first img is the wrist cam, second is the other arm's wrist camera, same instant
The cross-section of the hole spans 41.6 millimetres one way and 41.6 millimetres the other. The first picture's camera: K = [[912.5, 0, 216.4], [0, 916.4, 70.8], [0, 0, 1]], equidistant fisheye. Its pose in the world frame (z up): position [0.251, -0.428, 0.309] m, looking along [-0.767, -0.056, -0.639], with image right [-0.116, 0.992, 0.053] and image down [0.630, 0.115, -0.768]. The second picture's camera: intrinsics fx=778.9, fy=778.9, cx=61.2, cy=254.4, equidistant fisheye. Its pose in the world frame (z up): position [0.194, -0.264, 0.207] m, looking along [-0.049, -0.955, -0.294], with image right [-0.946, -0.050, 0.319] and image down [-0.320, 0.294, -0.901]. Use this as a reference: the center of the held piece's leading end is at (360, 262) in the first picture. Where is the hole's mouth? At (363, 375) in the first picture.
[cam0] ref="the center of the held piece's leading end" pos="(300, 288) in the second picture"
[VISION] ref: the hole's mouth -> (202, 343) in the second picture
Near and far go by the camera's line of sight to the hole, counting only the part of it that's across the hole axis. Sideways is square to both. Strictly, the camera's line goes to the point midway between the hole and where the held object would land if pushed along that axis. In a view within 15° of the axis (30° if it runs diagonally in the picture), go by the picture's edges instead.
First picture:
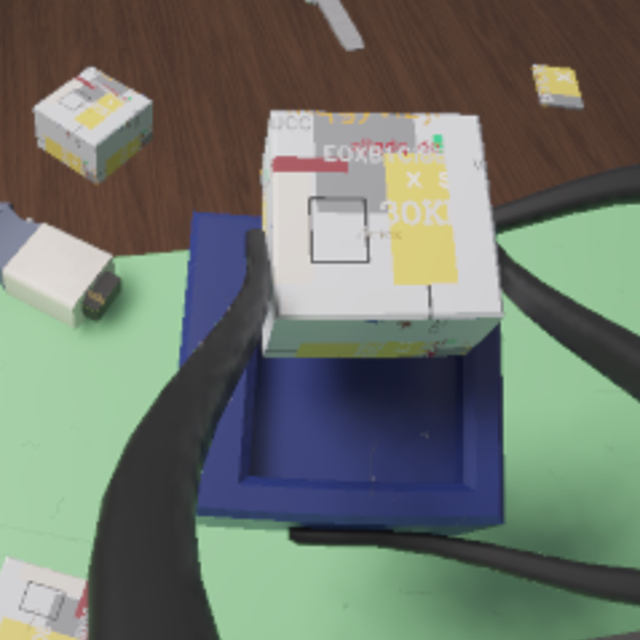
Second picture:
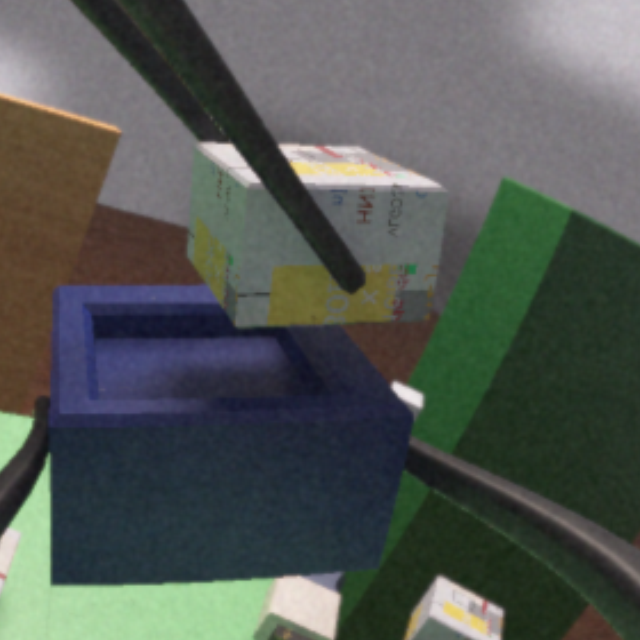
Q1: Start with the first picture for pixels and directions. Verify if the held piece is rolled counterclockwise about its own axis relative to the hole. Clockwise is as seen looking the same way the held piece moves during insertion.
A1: yes
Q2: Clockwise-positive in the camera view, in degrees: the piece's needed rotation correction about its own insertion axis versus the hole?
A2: 4°
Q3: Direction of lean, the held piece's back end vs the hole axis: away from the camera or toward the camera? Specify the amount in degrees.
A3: away, 1°
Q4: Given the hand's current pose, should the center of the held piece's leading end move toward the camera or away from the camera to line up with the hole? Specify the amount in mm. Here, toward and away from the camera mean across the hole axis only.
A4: toward, 16.4 mm
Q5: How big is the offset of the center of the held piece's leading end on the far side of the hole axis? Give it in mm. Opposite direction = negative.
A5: +16.4
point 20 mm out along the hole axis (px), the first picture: (381, 350)
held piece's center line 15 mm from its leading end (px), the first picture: (374, 233)
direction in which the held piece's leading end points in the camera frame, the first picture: [-0.03, 0.54, 0.84]
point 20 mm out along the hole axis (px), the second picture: (208, 245)
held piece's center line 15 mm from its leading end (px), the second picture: (308, 215)
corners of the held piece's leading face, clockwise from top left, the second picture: (191, 260), (346, 259), (422, 321), (237, 327)
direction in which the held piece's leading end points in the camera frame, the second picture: [-0.01, 0.95, 0.31]
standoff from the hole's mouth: 10.3 mm
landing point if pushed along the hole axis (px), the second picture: (295, 337)
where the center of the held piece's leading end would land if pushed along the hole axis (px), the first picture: (352, 280)
